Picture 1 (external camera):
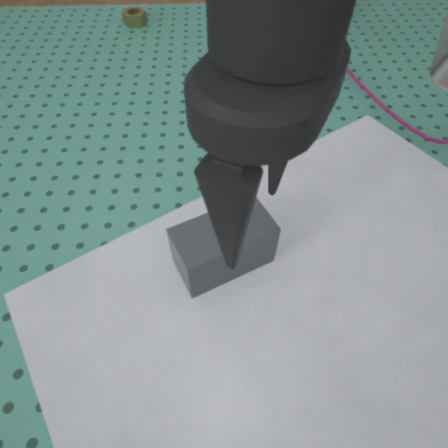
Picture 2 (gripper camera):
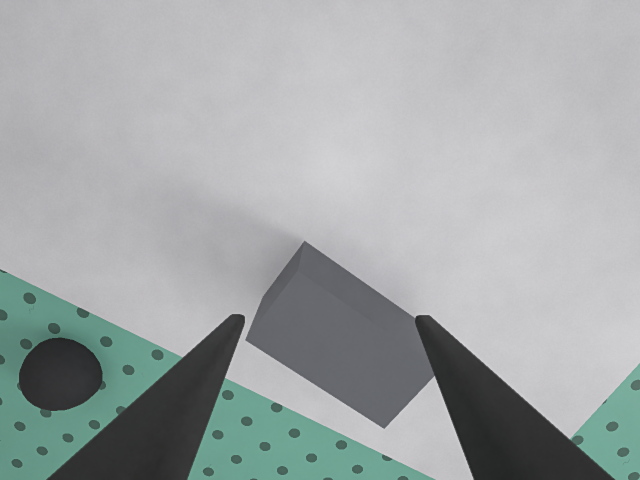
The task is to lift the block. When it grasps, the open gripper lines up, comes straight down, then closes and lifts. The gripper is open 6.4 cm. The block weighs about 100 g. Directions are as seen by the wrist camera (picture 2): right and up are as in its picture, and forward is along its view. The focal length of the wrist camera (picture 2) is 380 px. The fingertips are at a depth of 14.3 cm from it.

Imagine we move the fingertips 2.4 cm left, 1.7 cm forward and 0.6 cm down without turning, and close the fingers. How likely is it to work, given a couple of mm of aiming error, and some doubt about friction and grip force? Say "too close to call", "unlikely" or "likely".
unlikely

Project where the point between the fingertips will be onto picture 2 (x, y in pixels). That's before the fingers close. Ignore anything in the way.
(272, 325)

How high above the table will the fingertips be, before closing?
3.7 cm

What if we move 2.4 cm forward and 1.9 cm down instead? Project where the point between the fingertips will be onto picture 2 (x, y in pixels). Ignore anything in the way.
(327, 352)

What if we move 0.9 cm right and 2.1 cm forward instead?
(348, 309)

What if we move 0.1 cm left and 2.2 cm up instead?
(328, 262)

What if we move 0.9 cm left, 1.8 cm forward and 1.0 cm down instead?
(307, 333)

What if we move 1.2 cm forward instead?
(328, 314)

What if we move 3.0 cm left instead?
(250, 319)
